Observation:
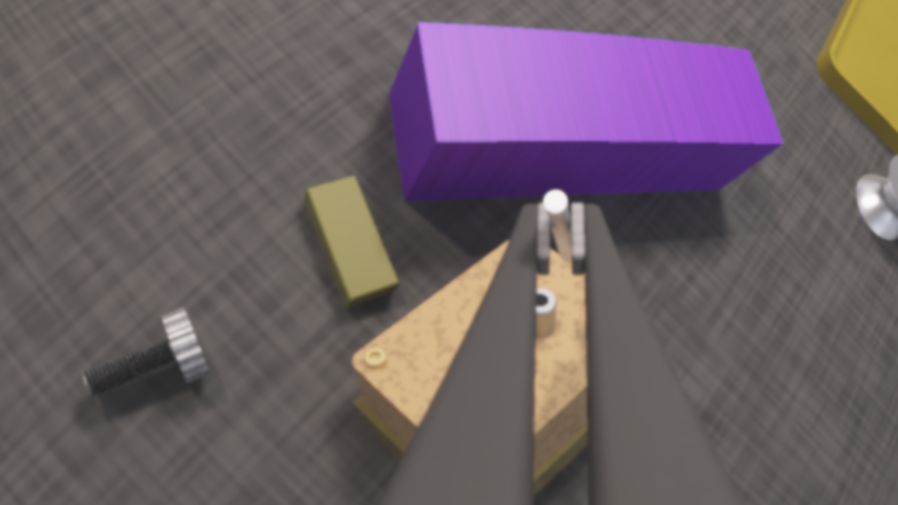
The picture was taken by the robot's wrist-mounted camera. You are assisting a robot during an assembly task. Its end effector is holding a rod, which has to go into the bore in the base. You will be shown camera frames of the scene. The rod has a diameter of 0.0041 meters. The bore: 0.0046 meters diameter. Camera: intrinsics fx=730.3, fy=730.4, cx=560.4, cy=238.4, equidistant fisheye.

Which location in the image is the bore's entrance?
(540, 300)
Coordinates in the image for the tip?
(568, 254)
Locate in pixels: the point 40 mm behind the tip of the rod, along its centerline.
(557, 207)
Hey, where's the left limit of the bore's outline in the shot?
(531, 299)
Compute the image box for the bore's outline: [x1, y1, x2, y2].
[531, 293, 549, 307]
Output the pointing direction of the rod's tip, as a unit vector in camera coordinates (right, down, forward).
[0.06, 0.24, 0.97]
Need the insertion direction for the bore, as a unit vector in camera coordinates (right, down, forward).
[-0.04, 0.70, 0.71]
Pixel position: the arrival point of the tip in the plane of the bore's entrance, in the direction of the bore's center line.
(565, 299)
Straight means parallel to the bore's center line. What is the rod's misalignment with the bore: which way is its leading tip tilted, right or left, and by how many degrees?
Right, 4.7 degrees
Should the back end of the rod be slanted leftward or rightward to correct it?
It should be slanted rightward.
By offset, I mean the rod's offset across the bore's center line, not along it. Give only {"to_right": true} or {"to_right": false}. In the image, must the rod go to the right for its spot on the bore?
{"to_right": false}
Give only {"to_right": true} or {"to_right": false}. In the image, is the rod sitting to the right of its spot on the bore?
{"to_right": true}
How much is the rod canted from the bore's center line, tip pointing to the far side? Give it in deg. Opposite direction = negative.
+30.8
